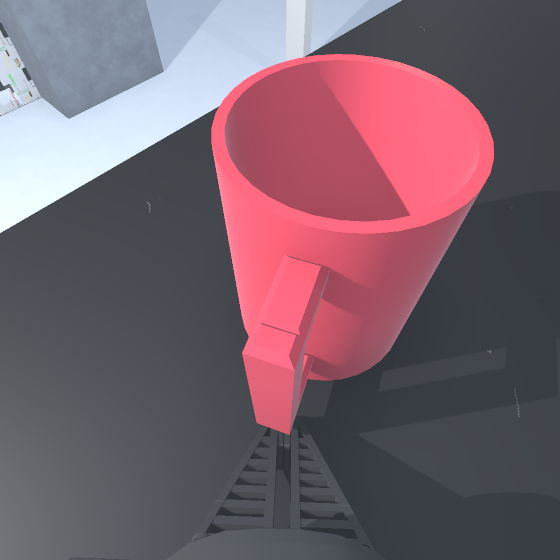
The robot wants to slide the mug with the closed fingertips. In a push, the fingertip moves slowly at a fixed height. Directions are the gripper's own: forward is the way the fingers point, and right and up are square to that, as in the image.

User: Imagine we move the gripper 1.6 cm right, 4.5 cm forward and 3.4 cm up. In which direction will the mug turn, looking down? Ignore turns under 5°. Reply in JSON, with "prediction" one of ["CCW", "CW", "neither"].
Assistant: {"prediction": "neither"}
